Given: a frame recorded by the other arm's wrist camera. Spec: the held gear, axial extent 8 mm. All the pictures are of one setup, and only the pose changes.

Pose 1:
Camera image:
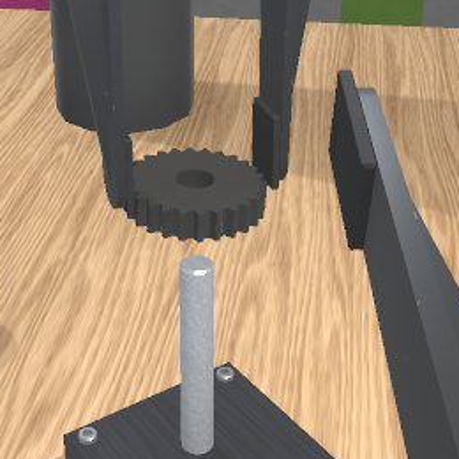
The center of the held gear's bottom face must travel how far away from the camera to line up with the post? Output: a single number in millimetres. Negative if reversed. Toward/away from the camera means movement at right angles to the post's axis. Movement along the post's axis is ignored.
-1.5
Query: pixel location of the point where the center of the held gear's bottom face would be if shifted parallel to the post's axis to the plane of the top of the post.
[194, 259]
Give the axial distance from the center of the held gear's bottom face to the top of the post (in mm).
16.9 mm

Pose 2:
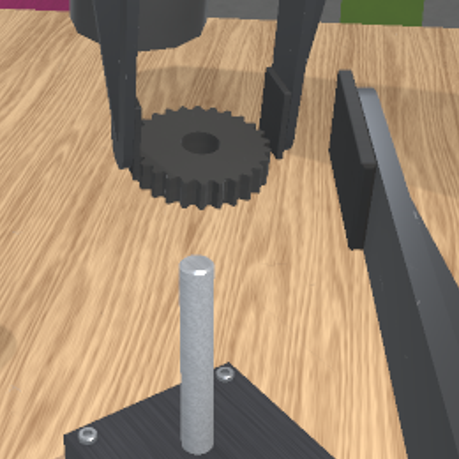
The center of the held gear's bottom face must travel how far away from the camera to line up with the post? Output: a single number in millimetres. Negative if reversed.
-10.5
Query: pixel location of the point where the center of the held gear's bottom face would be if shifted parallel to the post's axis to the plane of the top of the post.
[198, 242]
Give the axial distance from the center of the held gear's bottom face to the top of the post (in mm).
23.6 mm

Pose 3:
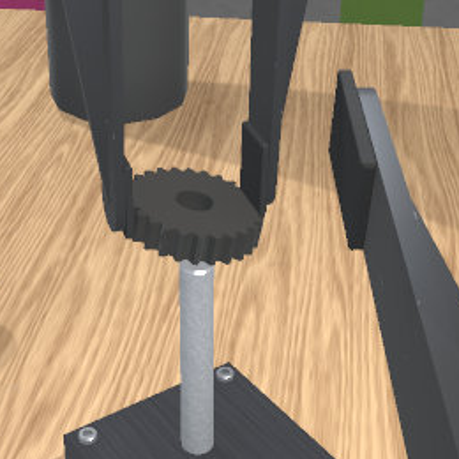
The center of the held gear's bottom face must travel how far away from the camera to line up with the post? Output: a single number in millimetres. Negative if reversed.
-0.6
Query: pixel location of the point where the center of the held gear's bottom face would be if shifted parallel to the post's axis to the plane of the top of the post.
[189, 261]
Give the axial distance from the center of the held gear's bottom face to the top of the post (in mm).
11.0 mm

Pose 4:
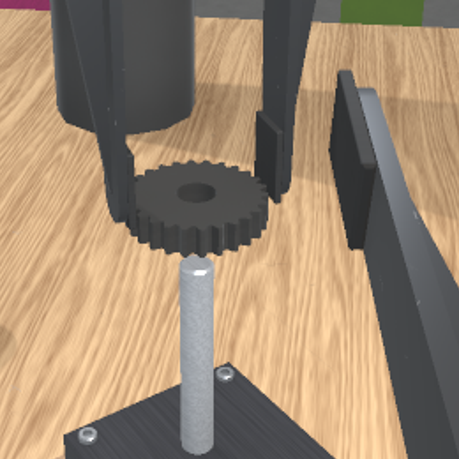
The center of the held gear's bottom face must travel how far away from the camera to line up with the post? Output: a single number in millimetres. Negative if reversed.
0.0
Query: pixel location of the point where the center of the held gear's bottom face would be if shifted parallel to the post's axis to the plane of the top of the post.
[196, 262]
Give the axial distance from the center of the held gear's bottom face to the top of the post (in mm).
13.7 mm

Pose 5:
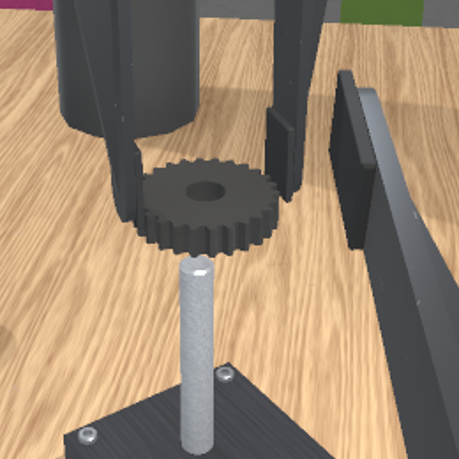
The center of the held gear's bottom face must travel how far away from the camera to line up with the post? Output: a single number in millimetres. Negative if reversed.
5.3
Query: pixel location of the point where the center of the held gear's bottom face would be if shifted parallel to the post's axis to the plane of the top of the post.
[205, 273]
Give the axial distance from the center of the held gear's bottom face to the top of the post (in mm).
17.0 mm

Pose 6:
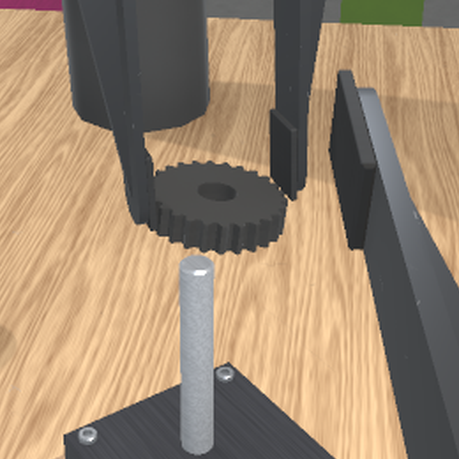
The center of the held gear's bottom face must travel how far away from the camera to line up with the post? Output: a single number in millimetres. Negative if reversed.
-1.8
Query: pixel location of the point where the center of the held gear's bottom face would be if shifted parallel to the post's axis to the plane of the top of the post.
[213, 259]
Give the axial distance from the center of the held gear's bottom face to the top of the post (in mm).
12.9 mm

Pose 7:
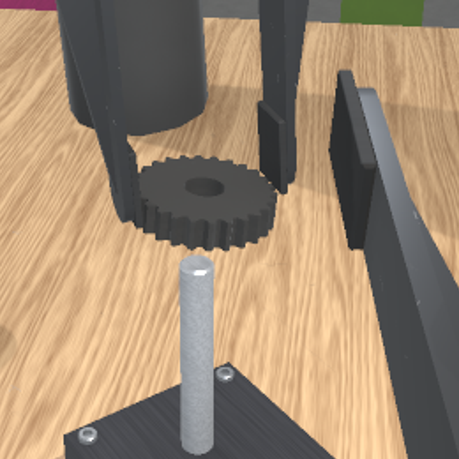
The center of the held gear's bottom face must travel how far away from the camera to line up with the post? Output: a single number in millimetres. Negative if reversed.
3.3
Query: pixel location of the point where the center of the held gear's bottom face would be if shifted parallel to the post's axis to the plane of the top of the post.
[202, 269]
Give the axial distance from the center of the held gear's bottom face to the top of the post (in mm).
17.1 mm

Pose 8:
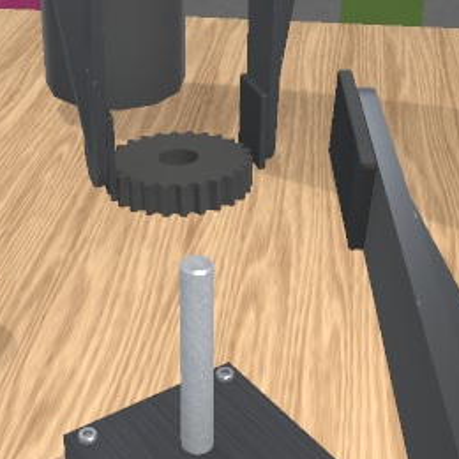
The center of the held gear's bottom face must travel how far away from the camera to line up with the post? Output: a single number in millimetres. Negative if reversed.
2.2
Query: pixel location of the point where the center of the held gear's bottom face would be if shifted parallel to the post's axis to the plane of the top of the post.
[180, 267]
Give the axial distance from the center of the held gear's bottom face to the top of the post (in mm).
24.9 mm
